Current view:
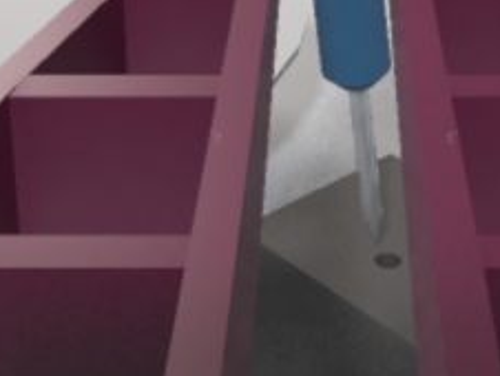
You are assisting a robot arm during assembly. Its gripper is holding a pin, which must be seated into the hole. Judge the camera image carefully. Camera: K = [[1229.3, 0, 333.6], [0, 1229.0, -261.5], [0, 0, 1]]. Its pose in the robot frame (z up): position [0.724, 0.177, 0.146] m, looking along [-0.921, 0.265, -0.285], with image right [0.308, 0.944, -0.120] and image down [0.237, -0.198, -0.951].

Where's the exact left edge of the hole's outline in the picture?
x=374, y=260
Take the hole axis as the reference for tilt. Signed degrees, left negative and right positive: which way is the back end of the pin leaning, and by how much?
-6°
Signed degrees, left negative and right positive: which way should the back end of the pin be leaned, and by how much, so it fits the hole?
+6°
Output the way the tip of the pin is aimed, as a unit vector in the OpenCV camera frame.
[0.10, 0.96, 0.26]
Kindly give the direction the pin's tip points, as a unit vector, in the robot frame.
[0.02, -0.02, -1.00]
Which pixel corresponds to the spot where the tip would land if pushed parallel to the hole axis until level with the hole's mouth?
x=375, y=268
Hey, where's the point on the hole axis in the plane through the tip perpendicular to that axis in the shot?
x=388, y=230
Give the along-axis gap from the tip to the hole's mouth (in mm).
4.3
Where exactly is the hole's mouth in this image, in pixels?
x=387, y=260
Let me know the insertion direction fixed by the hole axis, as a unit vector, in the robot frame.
[0.07, -0.15, -0.99]
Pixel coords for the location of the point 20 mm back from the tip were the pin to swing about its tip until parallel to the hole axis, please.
x=376, y=95
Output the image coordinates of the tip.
x=375, y=237
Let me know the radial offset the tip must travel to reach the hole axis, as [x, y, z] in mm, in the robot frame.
[-1.0, 2.2, -0.4]
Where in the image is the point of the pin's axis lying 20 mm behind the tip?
x=360, y=103
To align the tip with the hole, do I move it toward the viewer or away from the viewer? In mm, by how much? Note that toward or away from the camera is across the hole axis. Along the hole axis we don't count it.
1.7 mm away
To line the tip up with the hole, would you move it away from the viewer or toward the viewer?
away
